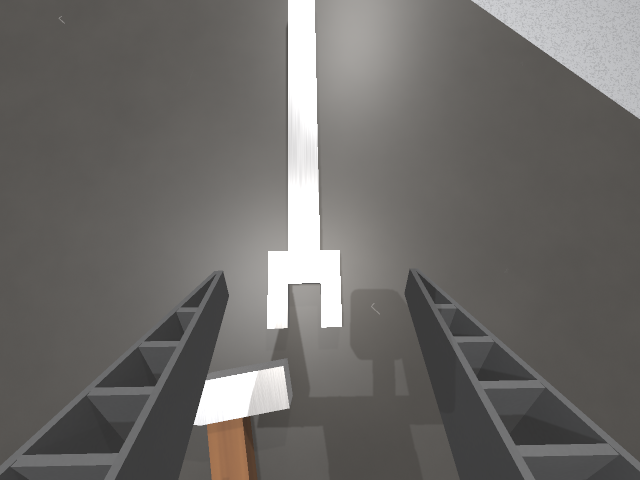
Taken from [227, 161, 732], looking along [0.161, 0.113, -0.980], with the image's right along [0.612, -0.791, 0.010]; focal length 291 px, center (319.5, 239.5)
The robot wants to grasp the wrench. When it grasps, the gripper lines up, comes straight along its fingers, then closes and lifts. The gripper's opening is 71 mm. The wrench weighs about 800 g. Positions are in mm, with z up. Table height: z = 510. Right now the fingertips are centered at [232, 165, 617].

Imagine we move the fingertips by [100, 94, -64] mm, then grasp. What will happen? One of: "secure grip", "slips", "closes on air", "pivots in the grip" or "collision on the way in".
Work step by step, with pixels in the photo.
Open fingertips: [248, 91] and [349, 90]
Their height above the table: 43 mm
Way in: clear.
Between the pads: nothing. They close 34 mm short of it.
Answer: closes on air

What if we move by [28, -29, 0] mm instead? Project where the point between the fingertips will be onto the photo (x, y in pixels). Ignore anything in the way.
[418, 270]

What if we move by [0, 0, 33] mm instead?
[316, 276]

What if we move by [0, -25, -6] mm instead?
[365, 321]

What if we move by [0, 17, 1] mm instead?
[282, 255]
